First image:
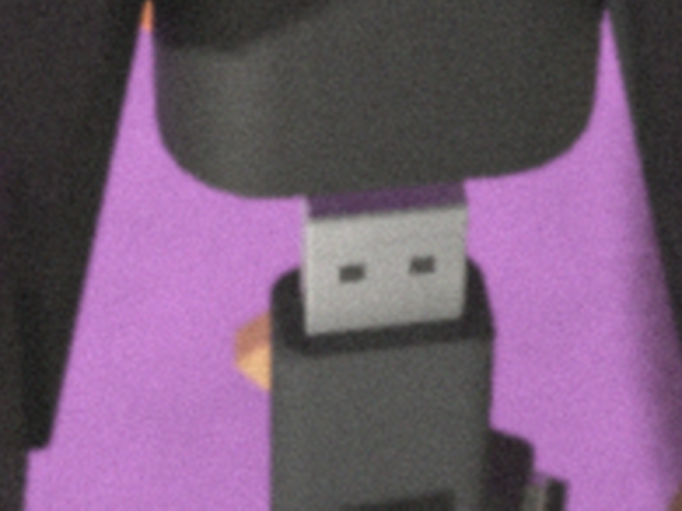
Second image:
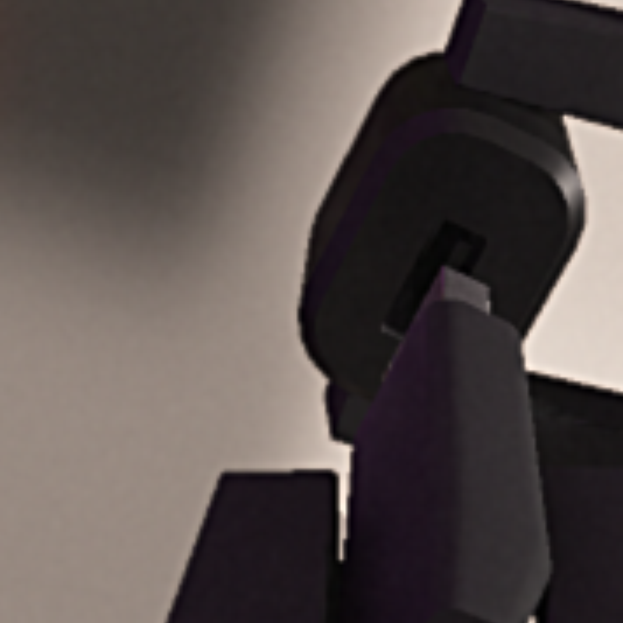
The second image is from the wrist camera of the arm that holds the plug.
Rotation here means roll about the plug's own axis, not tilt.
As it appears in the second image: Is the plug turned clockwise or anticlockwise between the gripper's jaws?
clockwise

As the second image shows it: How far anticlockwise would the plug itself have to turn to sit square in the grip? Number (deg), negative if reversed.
27

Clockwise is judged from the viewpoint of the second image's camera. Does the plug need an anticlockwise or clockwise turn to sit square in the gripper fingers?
anticlockwise
